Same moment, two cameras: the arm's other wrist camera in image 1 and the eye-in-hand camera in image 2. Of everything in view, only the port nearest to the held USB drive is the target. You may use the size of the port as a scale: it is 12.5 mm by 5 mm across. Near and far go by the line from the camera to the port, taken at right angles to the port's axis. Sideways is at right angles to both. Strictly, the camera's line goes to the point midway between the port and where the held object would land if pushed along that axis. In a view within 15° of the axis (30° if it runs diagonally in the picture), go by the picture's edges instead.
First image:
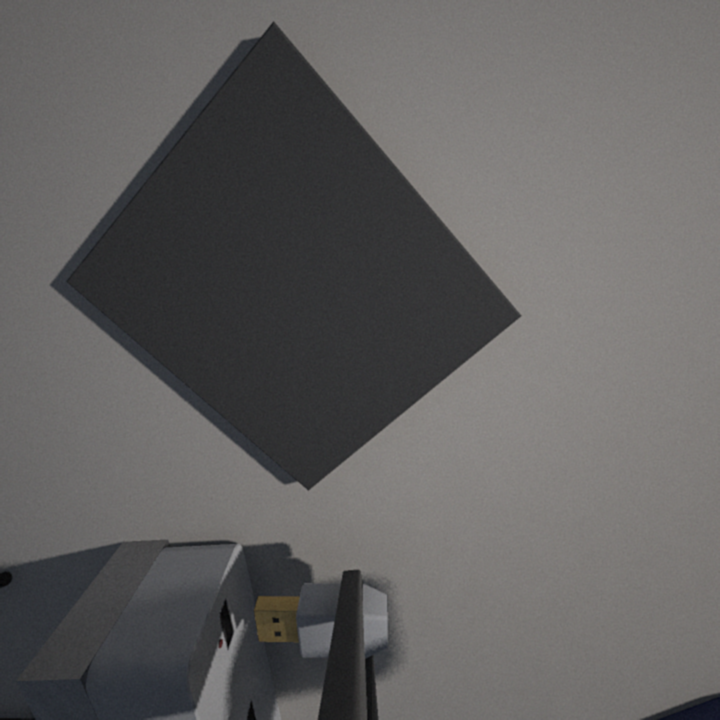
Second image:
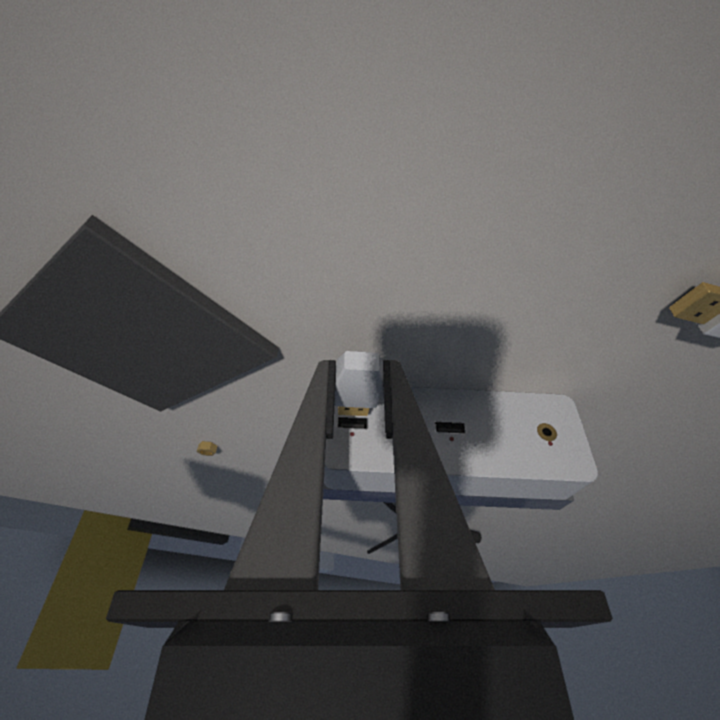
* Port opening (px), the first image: (226, 624)
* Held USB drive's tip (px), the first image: (258, 618)
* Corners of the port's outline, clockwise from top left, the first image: (225, 598), (233, 631), (228, 649), (219, 615)
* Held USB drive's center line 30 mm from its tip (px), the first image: (367, 620)
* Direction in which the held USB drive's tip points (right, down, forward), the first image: [-1.00, 0.02, 0.05]
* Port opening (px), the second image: (352, 422)
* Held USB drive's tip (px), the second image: (352, 410)
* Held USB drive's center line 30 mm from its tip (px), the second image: (360, 369)
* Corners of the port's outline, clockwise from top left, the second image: (338, 416), (367, 418), (367, 428), (337, 427)
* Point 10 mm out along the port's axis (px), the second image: (353, 411)
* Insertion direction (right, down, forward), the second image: [-0.04, 0.60, 0.80]
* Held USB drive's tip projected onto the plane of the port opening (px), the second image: (352, 420)
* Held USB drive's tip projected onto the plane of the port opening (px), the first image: (227, 620)
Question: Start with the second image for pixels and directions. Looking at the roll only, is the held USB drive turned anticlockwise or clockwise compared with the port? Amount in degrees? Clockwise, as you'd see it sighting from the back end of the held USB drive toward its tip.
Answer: Anticlockwise, 2 degrees
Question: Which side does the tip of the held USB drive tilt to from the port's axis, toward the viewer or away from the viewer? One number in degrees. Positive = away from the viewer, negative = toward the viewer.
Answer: +1
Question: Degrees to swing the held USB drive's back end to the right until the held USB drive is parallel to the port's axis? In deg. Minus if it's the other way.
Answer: -3
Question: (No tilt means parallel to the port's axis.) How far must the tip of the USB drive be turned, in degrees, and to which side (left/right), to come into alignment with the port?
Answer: 3 degrees, right
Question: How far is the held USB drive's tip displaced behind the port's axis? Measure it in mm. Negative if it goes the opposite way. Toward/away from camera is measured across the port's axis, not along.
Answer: +1.0
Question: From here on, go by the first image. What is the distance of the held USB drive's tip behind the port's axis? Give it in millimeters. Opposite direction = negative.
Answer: +0.4
